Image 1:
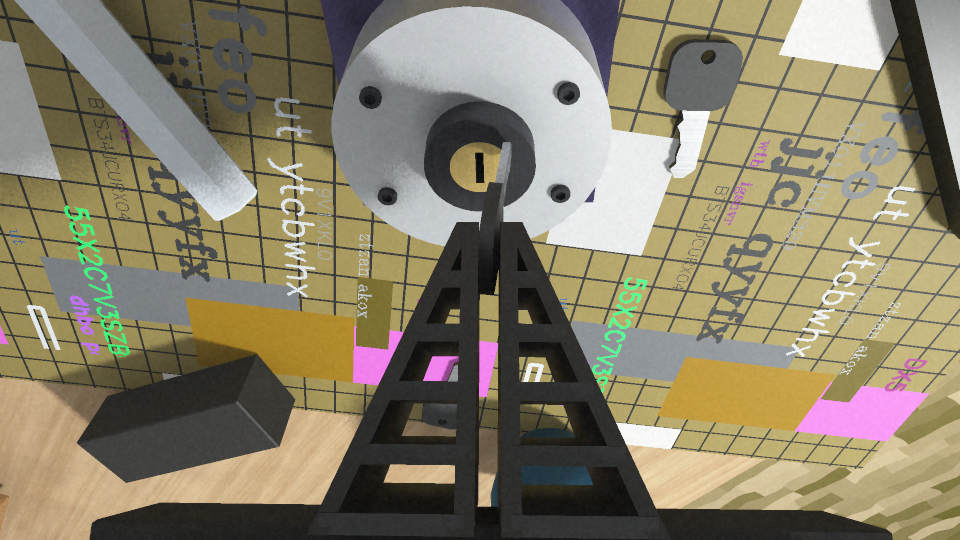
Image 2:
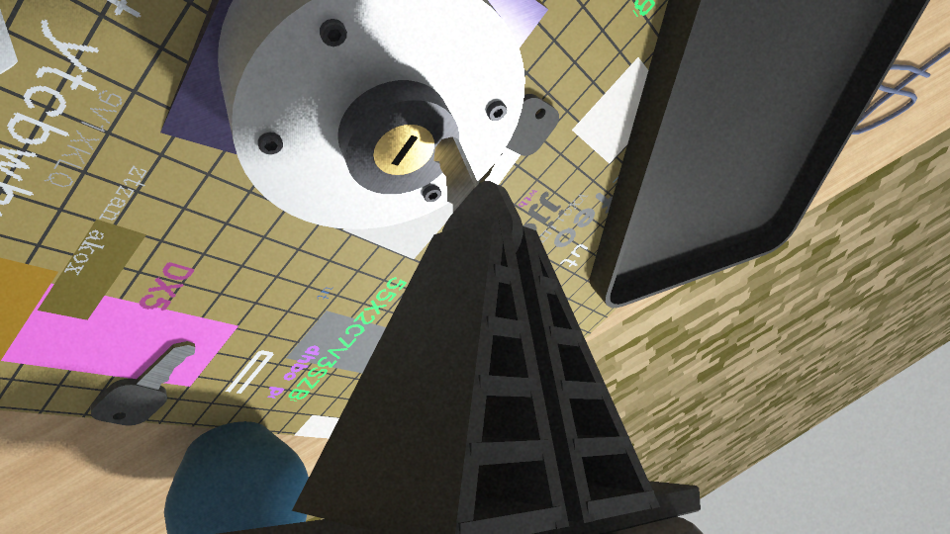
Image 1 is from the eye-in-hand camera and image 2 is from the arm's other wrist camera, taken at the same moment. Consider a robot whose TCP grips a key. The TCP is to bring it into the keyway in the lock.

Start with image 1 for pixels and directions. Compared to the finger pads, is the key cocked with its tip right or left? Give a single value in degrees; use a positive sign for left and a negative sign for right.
-7
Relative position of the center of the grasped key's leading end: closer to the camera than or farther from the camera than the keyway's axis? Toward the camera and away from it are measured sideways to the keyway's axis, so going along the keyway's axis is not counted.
Closer
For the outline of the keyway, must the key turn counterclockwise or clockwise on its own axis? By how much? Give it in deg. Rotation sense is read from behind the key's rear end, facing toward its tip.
Counterclockwise, 1 deg
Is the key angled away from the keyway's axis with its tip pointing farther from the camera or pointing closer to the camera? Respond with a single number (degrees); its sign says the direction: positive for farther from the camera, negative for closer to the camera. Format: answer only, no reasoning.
0
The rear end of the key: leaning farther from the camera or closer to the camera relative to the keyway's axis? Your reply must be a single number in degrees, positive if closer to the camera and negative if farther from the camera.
0
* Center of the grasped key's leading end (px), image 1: [507, 151]
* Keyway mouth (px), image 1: [479, 167]
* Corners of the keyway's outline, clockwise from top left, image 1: [474, 152], [483, 152], [484, 182], [476, 183]
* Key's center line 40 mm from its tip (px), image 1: [486, 266]
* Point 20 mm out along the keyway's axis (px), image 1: [478, 219]
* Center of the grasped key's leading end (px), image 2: [441, 144]
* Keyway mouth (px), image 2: [404, 150]
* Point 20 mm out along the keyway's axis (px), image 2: [431, 208]
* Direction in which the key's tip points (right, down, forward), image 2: [-0.28, -0.72, 0.64]
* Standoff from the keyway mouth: 1.2 mm
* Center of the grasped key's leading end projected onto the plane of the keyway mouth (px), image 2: [439, 141]
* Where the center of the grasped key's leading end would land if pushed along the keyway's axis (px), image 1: [507, 148]
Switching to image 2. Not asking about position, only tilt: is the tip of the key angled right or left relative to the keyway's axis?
Right
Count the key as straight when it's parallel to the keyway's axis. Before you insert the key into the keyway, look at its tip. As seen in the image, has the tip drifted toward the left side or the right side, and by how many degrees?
The right side, 4 degrees
